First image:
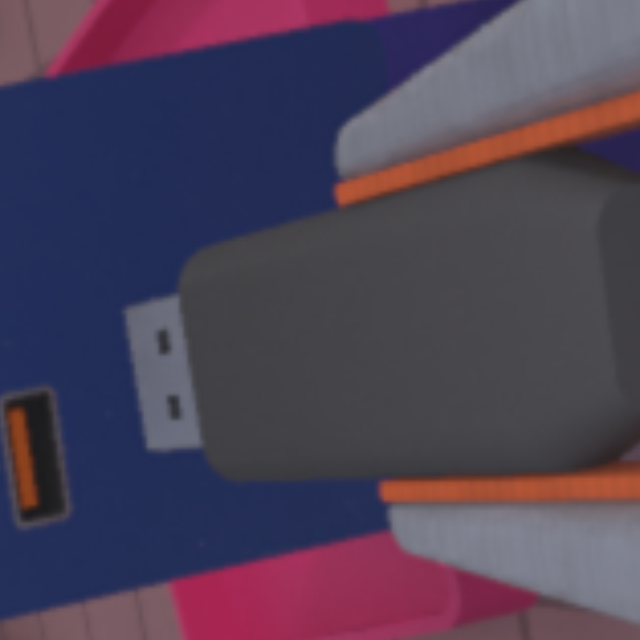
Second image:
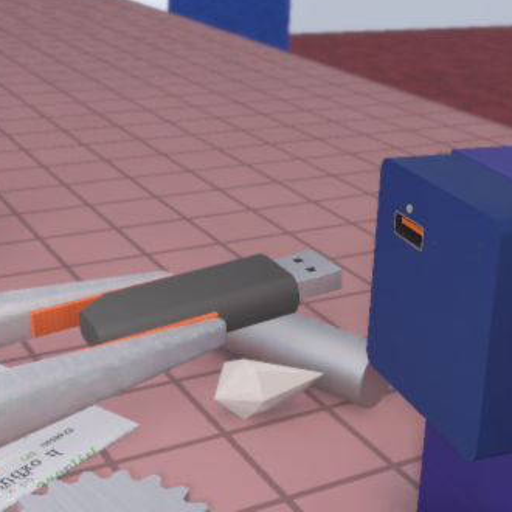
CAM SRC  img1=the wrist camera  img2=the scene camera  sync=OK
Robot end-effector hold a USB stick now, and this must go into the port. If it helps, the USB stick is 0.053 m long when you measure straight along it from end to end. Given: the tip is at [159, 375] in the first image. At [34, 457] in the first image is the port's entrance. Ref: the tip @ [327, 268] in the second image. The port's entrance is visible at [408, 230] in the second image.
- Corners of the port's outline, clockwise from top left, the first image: [2, 400], [48, 390], [66, 513], [20, 523]
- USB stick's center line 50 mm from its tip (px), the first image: [608, 305]
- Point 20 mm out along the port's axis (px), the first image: [115, 484]
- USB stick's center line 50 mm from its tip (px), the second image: [105, 329]
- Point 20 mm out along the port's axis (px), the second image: [329, 237]
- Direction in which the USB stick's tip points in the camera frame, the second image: [0.87, -0.17, 0.46]
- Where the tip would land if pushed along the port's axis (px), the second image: [427, 257]
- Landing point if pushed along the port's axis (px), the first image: [52, 357]

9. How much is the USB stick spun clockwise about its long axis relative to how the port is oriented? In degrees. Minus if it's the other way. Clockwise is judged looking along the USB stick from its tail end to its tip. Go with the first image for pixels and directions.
1

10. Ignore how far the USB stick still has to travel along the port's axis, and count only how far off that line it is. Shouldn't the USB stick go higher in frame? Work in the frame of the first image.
No

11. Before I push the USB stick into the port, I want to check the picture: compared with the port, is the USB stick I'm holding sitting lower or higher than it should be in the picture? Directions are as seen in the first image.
higher

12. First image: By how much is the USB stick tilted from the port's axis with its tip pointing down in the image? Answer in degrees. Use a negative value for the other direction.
9

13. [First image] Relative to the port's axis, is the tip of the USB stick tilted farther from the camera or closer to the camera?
Closer

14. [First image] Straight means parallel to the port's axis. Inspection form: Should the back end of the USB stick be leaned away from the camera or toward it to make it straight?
The back end should be leaned 2° toward the camera.
